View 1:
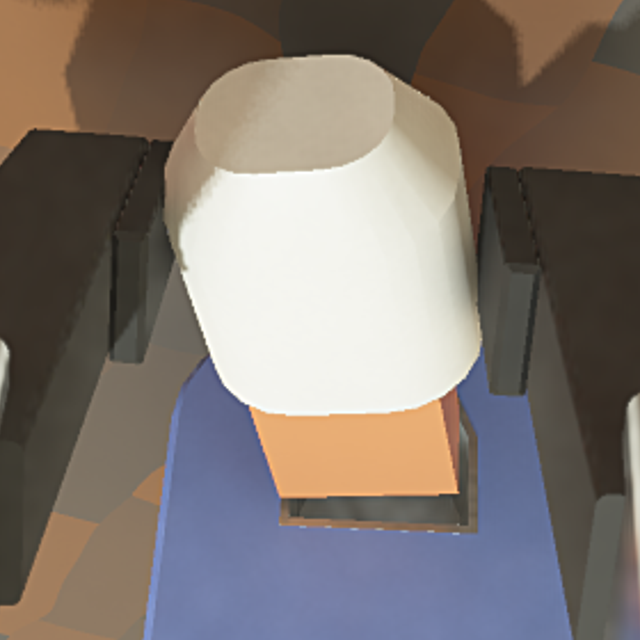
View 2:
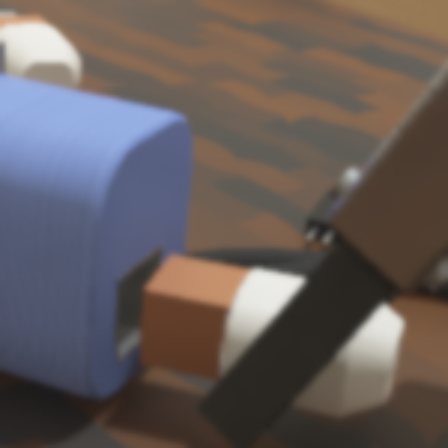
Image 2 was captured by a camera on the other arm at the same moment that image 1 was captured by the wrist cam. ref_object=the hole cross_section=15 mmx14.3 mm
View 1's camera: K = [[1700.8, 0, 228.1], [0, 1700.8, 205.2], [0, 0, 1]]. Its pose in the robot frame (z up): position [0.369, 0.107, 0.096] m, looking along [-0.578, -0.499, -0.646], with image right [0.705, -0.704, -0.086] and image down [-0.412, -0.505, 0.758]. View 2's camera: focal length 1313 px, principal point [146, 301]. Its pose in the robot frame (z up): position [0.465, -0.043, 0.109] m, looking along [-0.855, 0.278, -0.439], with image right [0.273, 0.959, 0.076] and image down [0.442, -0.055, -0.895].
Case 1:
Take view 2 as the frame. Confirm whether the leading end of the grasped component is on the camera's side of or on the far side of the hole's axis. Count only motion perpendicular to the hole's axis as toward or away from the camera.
far side

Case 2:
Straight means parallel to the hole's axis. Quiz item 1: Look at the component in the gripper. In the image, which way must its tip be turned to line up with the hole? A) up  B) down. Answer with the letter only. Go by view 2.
A

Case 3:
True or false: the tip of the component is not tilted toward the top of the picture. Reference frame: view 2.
True

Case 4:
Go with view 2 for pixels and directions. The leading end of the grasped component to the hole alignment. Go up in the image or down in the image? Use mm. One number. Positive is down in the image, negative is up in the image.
-0.3

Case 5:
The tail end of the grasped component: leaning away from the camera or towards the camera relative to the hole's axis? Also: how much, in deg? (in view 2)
away, 7.2 degrees

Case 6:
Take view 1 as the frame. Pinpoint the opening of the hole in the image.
[380, 448]

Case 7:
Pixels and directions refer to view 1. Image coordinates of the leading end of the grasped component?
[372, 425]

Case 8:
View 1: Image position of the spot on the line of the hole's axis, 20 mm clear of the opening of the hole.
[382, 308]

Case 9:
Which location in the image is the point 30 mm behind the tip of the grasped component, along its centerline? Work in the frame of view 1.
[314, 195]

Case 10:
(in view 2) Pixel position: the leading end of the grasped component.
[153, 311]

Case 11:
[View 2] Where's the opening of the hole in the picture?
[137, 305]

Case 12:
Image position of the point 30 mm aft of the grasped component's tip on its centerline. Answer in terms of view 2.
[338, 350]

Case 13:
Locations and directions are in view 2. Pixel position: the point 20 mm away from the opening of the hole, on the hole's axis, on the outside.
[253, 338]

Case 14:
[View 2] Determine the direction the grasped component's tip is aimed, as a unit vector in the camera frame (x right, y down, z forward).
[-0.95, -0.20, 0.24]

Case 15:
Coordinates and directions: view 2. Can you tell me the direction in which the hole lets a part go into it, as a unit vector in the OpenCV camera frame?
[-0.90, -0.25, 0.36]

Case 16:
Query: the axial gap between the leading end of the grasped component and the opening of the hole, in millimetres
2.5 mm

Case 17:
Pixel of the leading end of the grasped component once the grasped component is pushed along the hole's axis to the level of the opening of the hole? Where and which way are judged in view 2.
[139, 307]

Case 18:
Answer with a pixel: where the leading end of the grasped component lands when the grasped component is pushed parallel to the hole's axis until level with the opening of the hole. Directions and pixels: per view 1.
[372, 441]
